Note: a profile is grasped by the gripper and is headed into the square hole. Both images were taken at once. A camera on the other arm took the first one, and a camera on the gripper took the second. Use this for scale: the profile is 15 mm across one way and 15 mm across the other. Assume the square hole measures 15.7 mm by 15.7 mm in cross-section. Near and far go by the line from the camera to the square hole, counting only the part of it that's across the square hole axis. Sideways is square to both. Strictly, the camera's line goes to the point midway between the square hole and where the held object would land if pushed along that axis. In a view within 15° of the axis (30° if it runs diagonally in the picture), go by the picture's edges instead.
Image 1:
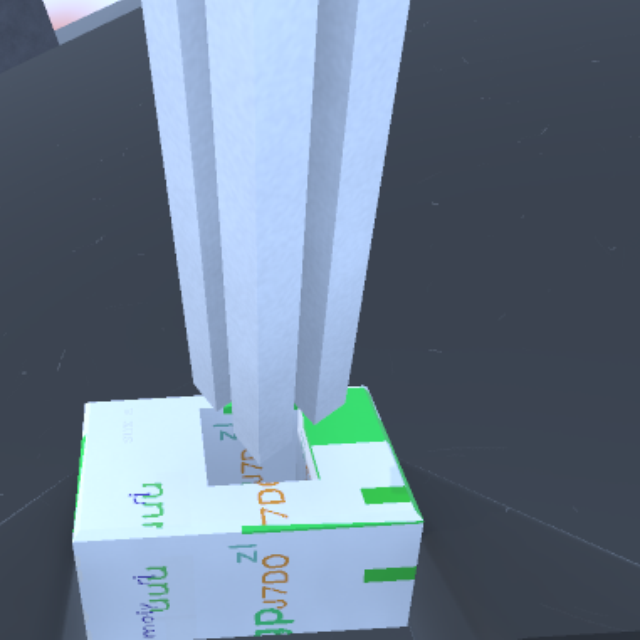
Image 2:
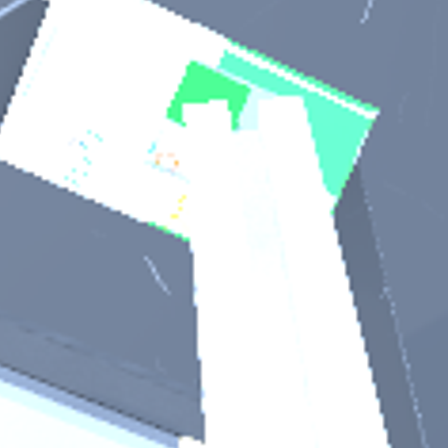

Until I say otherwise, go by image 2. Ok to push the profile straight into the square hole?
No. Swing the profile's tail end 20 degrees up in the image and 3 degrees away from the camera, pivoting on its tip. Roll it 30 degrees clockwise, as seen from its tail end. Shift the profile 1.0 mm up in the image and 1.5 mm toward the camera. Then slide it straight in.
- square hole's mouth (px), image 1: [256, 441]
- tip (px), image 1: [267, 393]
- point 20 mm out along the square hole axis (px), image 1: [257, 331]
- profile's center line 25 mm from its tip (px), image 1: [268, 284]
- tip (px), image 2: [244, 154]
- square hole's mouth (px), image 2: [218, 132]
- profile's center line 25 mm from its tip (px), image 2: [258, 244]
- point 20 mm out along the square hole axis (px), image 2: [260, 153]
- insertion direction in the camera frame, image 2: [-0.22, -0.09, 0.97]
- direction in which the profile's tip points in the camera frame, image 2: [-0.02, -0.36, 0.93]
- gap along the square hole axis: 10.0 mm
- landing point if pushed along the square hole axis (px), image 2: [224, 144]
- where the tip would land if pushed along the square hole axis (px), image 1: [266, 446]
